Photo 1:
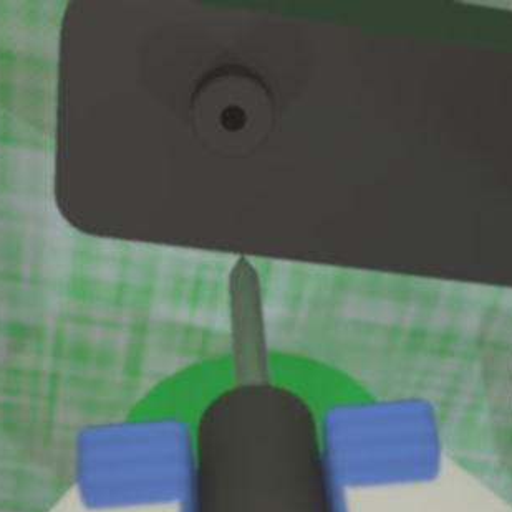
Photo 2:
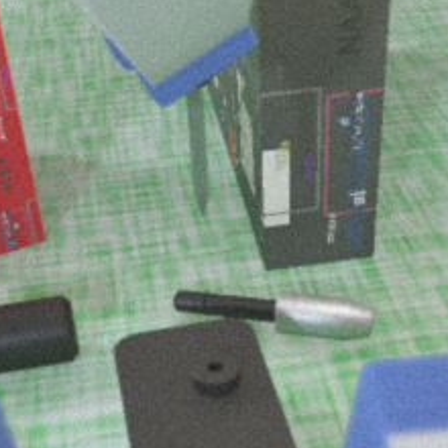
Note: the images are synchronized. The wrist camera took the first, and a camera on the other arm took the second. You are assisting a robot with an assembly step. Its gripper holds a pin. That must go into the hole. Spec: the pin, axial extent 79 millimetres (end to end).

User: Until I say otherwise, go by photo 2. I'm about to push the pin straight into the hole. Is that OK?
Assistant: Yes. It's lined up and straight, so push it straight in.
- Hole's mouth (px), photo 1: (232, 118)
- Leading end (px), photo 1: (242, 257)
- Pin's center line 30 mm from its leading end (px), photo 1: (257, 439)
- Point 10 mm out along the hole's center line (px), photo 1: (235, 148)
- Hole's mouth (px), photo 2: (215, 366)
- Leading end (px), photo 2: (203, 216)
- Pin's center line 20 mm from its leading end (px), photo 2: (196, 120)
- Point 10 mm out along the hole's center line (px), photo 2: (212, 331)
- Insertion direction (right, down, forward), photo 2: [0.07, 0.73, 0.68]
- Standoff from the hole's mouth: 38.3 mm
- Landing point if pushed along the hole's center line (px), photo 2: (214, 366)
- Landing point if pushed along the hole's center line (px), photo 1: (231, 118)
